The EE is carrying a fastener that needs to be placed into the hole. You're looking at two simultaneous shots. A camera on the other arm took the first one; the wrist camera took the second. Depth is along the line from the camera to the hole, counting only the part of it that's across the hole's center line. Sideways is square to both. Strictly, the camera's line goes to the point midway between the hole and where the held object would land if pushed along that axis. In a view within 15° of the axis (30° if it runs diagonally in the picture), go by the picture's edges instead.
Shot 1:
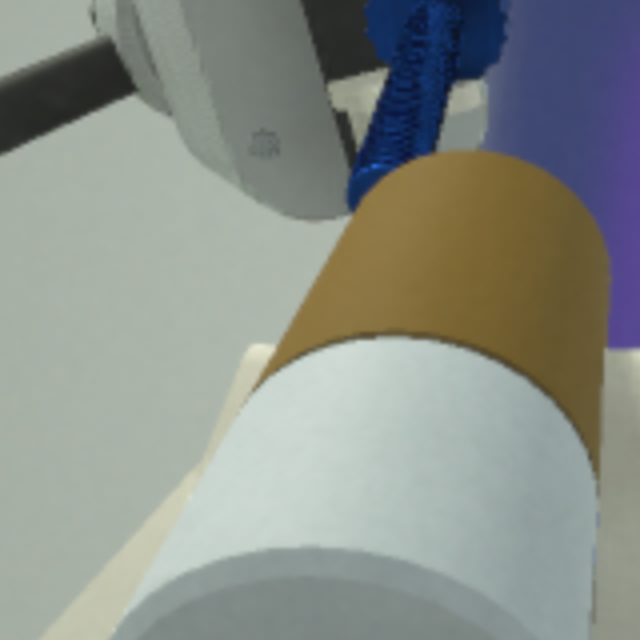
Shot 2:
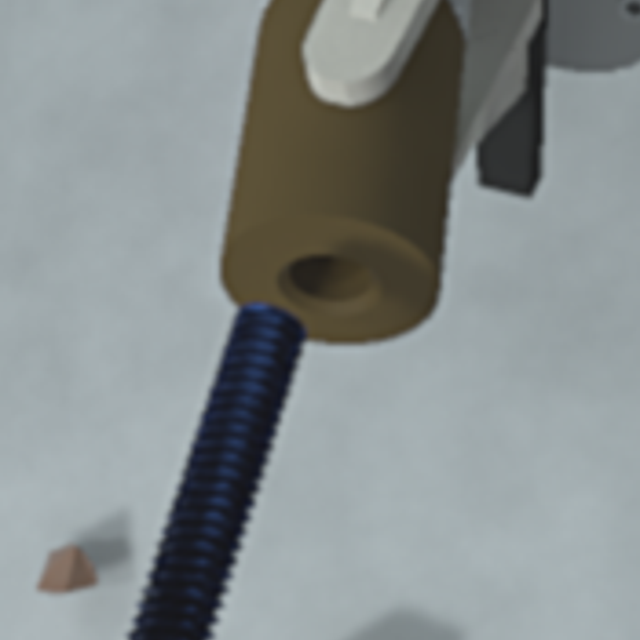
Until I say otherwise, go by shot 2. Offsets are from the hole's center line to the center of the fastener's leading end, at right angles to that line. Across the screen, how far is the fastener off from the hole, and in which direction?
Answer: 5.5 mm to the left
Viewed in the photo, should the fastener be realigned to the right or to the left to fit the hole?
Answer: Right
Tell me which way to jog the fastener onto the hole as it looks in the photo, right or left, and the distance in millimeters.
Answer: Right, 5.5 millimeters
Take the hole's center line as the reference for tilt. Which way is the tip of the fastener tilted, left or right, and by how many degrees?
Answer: Right, 8 degrees
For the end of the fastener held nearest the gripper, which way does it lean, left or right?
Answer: left
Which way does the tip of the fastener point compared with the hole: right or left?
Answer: Right
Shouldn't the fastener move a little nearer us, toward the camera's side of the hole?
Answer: No
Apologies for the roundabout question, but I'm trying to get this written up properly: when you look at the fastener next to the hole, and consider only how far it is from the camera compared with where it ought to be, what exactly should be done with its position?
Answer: Move it farther from the camera
